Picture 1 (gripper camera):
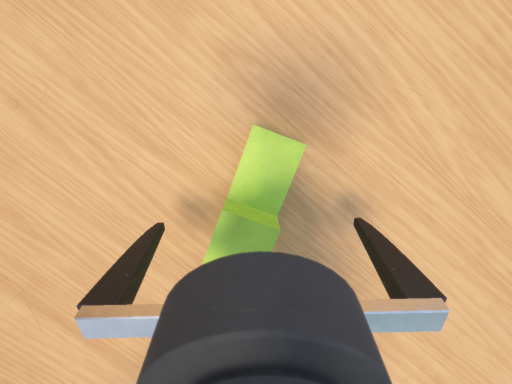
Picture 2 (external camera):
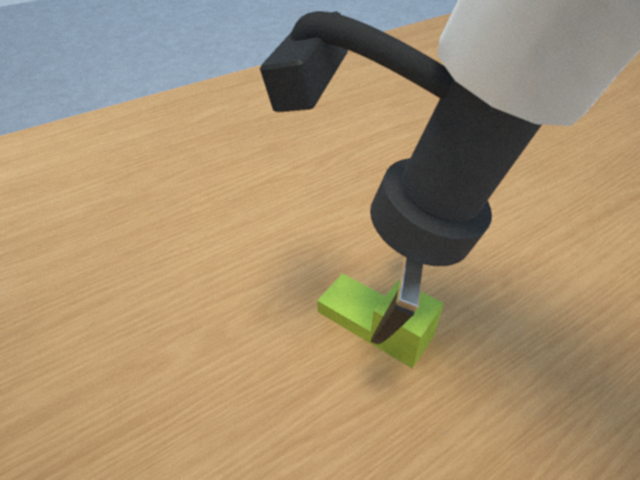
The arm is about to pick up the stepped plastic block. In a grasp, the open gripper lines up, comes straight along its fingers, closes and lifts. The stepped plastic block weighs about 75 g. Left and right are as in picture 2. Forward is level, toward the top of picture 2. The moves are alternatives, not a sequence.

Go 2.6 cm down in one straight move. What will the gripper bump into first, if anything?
Nothing

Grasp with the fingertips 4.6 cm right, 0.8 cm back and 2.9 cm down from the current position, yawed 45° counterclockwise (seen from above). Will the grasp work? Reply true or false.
false

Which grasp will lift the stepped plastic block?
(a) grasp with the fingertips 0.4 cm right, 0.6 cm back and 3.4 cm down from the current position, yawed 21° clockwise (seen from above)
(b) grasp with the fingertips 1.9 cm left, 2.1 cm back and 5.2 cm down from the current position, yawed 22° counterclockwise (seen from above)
(a)
